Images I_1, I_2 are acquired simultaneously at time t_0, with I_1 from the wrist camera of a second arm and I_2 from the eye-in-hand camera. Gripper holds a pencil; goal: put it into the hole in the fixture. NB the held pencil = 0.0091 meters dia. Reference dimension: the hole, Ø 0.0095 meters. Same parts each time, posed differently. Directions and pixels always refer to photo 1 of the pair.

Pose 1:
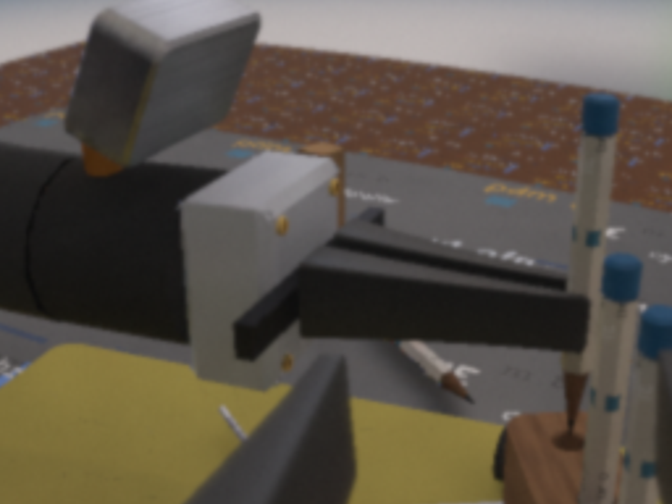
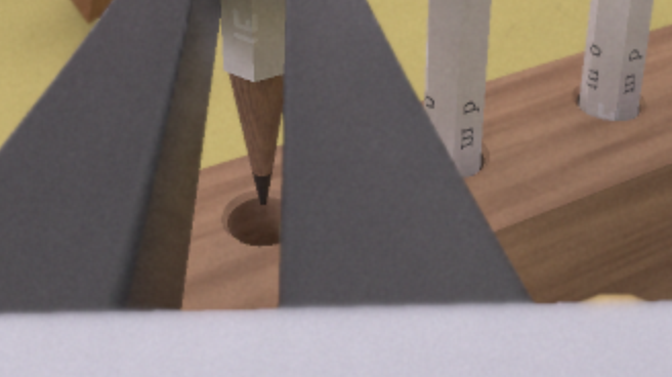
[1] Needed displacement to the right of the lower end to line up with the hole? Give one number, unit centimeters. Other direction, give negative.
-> 0.00
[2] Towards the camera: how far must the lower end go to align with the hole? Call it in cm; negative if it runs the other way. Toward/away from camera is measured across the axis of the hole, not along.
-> 0.00
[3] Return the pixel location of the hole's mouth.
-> (569, 441)
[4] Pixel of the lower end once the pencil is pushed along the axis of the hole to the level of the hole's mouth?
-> (569, 441)

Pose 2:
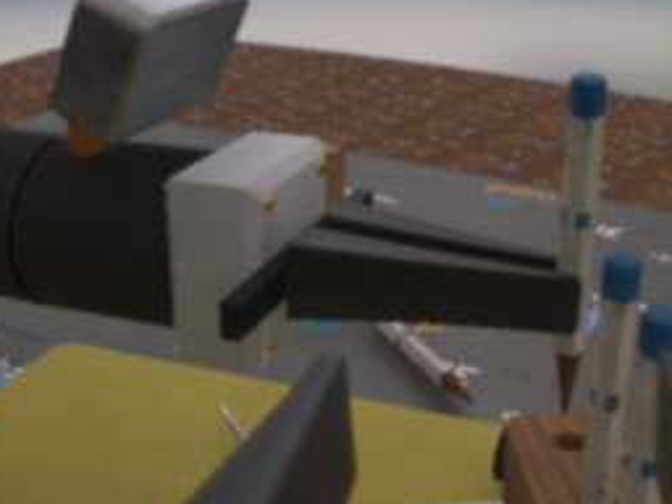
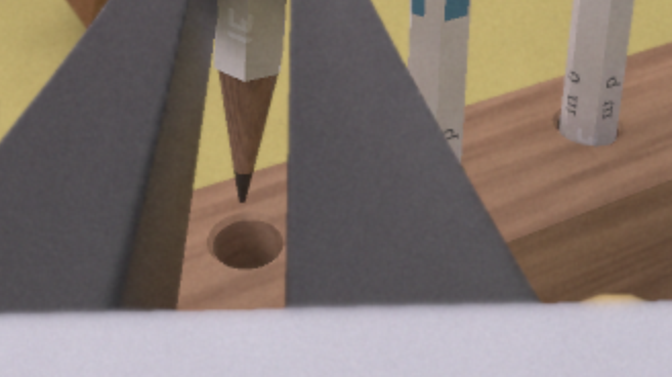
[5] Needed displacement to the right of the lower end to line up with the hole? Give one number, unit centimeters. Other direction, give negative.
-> 0.21
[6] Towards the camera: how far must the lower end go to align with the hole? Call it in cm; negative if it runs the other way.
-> 0.07
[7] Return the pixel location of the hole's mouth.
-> (569, 441)
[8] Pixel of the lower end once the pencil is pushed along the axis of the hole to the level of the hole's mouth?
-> (561, 439)

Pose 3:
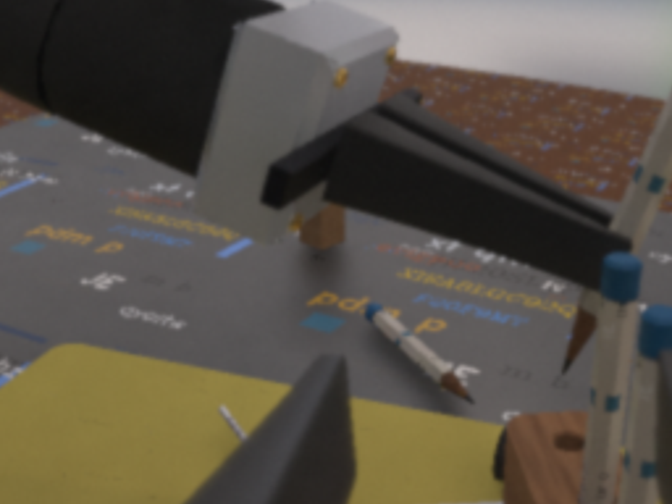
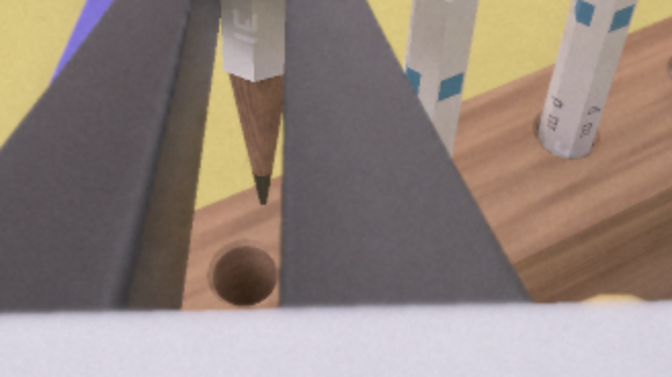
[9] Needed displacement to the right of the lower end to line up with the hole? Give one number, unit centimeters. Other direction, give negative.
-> 0.35
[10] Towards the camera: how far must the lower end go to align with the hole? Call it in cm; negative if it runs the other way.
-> -0.25
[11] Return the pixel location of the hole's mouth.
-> (569, 441)
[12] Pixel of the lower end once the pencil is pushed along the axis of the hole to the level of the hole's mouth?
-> (556, 444)

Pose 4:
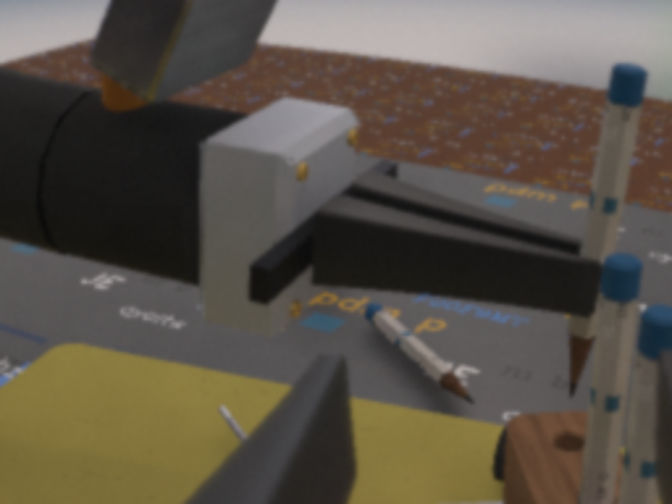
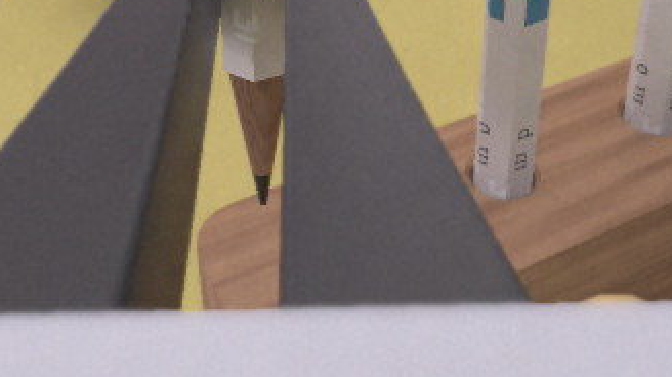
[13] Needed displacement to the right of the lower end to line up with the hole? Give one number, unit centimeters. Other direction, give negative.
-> 0.07
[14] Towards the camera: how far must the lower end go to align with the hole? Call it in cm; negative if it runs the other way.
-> 0.84
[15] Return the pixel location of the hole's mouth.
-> (569, 441)
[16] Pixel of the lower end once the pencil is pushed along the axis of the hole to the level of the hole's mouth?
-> (568, 425)

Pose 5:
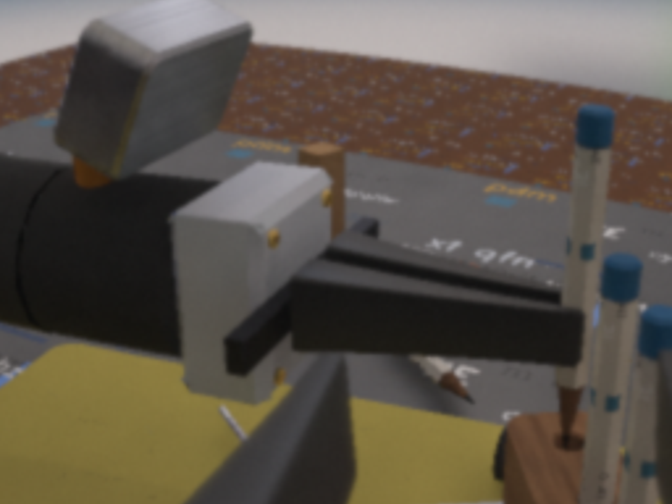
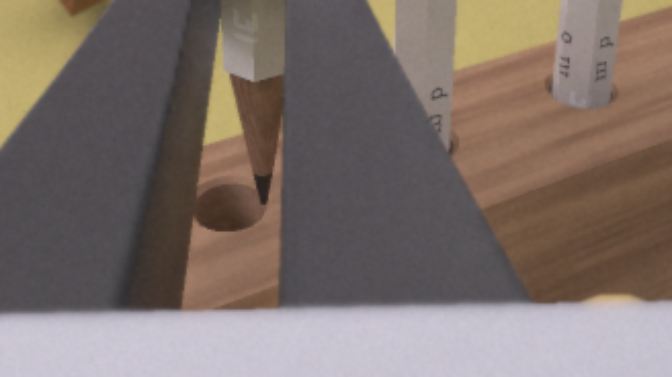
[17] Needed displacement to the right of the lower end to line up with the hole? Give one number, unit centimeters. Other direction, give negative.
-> 0.11
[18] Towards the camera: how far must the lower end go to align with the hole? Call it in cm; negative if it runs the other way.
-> -0.44
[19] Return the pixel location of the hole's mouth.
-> (569, 441)
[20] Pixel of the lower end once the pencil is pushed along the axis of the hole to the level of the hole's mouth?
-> (564, 448)

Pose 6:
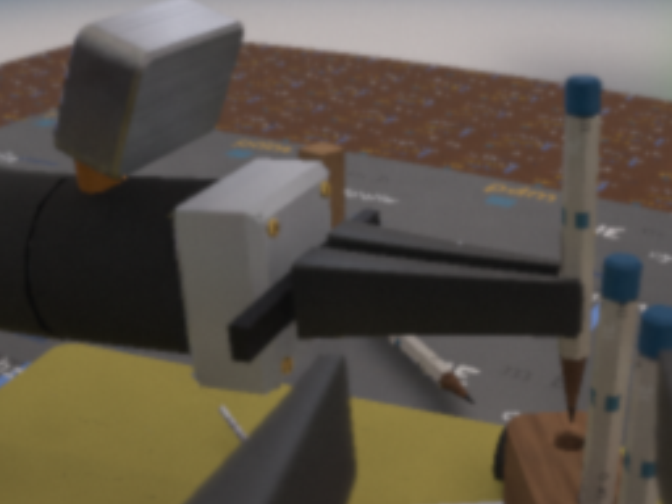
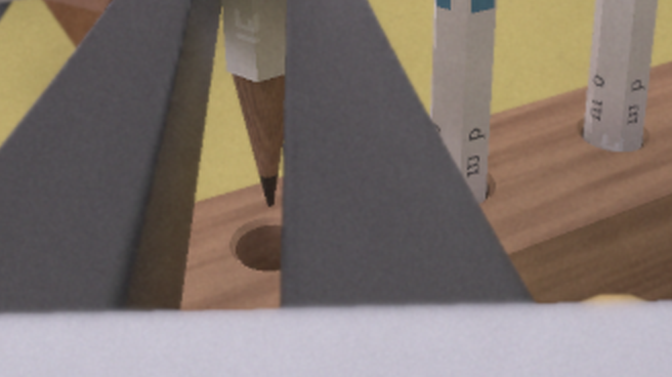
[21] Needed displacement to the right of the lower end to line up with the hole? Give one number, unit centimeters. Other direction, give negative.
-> 0.00
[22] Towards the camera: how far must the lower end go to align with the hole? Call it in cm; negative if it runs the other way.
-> 0.00
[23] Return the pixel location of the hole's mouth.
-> (569, 441)
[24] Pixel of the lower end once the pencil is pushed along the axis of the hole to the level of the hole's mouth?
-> (569, 441)
